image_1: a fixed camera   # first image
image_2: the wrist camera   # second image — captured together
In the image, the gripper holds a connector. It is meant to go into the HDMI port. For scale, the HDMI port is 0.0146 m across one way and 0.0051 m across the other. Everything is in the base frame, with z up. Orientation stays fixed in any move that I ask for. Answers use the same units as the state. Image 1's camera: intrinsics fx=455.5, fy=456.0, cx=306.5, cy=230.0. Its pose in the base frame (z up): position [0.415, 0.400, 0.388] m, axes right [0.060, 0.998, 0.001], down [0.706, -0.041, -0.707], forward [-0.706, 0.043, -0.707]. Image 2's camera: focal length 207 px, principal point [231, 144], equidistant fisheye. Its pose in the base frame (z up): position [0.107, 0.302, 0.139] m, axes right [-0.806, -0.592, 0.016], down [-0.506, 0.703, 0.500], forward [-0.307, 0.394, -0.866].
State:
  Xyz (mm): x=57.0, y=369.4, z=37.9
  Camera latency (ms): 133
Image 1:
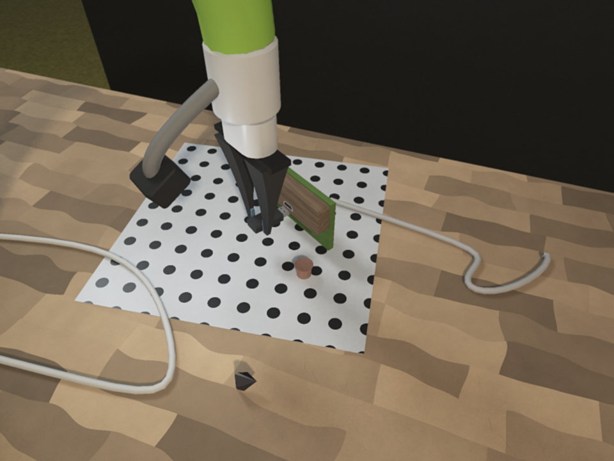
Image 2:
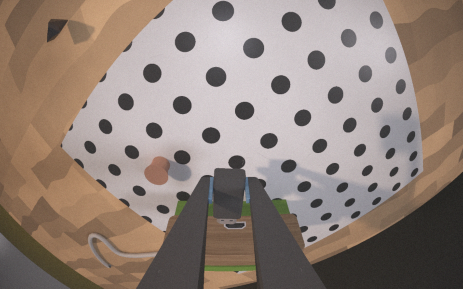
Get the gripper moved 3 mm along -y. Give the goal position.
x=57.0, y=366.4, z=37.9
